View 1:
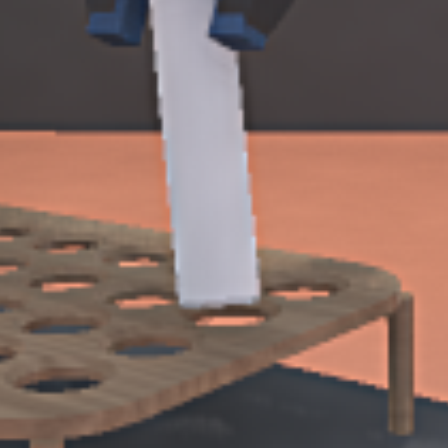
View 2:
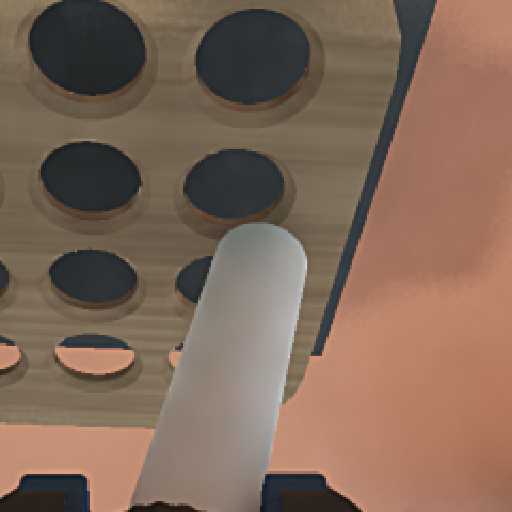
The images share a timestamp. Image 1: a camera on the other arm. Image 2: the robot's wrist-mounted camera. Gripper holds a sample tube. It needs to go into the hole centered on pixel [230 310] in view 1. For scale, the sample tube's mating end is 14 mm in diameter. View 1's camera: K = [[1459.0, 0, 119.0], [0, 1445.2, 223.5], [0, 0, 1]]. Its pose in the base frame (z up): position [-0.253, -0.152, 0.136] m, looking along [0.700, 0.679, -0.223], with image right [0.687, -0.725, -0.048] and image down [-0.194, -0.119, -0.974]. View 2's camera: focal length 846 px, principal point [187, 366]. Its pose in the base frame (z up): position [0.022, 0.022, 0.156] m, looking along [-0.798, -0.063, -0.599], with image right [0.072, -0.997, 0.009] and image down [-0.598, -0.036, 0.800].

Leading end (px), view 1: [220, 306]
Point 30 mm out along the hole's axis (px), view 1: [225, 145]
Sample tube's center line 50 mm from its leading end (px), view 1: [192, 20]
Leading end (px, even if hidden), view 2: [261, 258]
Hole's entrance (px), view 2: [234, 196]
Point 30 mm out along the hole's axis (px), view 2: [244, 359]
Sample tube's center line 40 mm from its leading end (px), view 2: [211, 447]
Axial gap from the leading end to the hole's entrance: 4 mm
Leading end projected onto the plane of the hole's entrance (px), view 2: [260, 241]
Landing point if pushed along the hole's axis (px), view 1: [221, 327]

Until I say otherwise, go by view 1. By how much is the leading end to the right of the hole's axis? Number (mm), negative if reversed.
-2

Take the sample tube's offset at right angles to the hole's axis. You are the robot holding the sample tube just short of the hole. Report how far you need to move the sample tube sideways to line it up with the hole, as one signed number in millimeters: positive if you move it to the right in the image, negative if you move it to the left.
+2 mm

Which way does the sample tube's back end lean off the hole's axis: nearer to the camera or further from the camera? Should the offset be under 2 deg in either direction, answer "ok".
Further

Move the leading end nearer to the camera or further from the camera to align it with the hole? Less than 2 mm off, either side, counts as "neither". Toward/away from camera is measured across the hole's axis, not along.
Further

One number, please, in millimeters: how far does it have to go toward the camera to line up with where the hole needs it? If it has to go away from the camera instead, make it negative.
-10 mm

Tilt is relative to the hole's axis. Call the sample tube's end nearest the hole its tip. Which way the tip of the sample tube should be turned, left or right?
It should be turned to the left.

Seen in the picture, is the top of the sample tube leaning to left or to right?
left

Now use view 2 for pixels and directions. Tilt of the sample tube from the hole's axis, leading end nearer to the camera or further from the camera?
Further

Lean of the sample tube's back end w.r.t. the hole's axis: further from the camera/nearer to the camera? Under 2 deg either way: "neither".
Nearer
